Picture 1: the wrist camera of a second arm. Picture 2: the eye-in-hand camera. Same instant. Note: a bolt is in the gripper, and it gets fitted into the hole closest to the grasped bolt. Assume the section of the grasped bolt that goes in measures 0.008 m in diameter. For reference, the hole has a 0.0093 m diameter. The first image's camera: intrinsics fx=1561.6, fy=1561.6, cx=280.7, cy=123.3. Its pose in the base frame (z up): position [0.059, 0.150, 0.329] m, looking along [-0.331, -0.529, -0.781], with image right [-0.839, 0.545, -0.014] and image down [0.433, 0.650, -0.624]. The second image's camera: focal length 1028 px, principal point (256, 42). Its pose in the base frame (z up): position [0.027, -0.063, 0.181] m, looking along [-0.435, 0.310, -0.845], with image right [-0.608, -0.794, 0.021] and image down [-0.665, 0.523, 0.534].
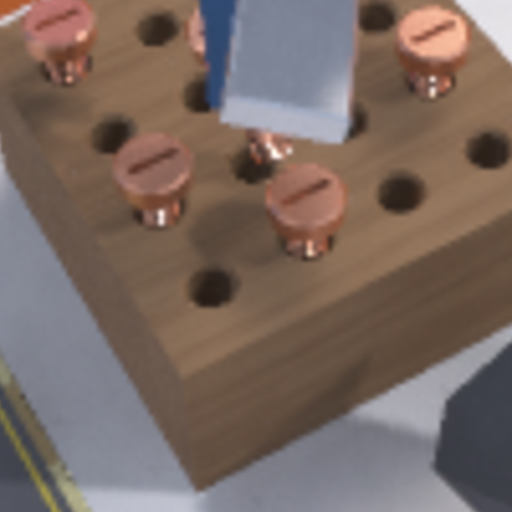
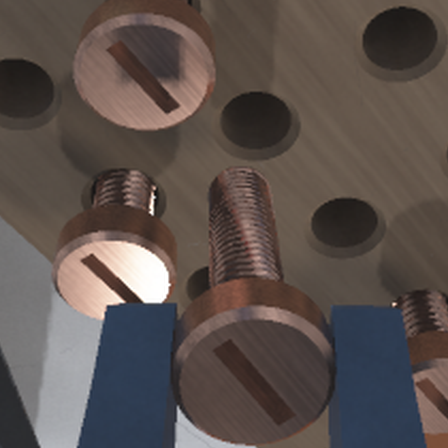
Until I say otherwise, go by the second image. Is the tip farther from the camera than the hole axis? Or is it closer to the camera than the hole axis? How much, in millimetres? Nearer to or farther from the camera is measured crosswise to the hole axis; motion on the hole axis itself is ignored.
Farther, 4.5 mm
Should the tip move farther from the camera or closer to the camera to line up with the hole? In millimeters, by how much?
Closer, 4.5 mm
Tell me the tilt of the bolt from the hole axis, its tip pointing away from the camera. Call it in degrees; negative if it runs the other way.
13
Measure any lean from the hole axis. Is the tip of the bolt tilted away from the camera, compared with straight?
Yes
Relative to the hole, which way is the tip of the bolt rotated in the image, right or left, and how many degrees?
Left, 2 degrees
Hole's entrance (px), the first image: (252, 162)
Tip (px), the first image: (273, 148)
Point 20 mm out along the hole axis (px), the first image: (249, 99)
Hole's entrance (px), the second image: (255, 126)
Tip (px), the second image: (239, 193)
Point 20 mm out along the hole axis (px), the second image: (259, 234)
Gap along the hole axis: 7.7 mm
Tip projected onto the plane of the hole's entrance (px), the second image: (239, 154)
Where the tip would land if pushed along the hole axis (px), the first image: (273, 171)
